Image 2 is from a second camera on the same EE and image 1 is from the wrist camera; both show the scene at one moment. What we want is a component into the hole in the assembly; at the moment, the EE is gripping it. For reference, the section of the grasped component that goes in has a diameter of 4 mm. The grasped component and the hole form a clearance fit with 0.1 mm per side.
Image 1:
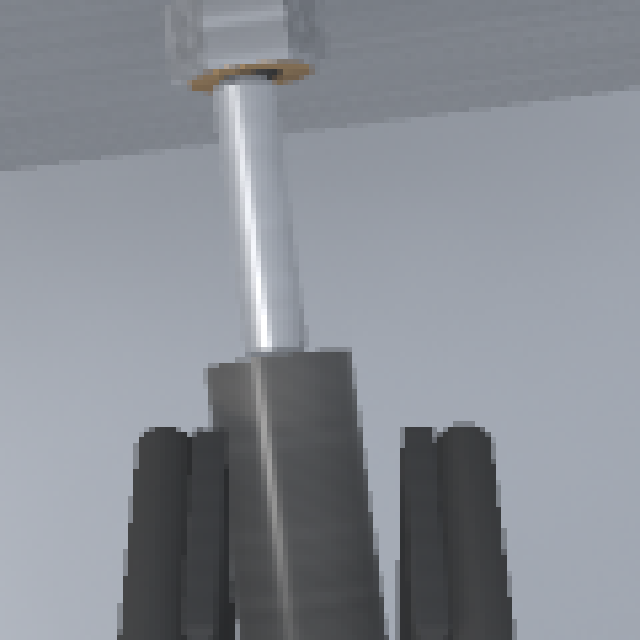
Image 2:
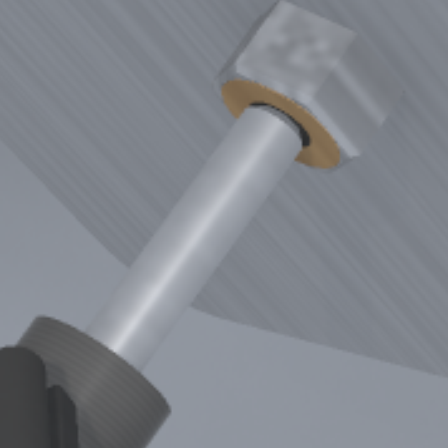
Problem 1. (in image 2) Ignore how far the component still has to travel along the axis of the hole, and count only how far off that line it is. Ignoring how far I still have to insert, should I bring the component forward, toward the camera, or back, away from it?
I should bring it back.
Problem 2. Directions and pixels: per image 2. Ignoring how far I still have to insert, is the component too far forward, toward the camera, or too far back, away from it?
It's too far forward.
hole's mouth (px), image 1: [250, 77]
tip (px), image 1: [242, 79]
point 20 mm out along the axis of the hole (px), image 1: [289, 386]
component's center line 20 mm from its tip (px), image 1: [281, 389]
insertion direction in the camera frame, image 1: [-0.12, -0.99, 0.07]
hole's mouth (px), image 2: [280, 124]
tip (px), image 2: [279, 121]
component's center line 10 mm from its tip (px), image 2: [181, 256]
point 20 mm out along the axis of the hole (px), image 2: [88, 397]
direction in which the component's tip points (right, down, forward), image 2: [0.59, -0.79, 0.17]
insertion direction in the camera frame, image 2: [0.58, -0.79, 0.19]
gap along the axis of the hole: 0.2 mm
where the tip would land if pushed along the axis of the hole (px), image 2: [280, 118]
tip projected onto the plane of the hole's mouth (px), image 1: [241, 76]
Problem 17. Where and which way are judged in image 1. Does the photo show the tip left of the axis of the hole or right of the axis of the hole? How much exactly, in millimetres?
0.6 mm left
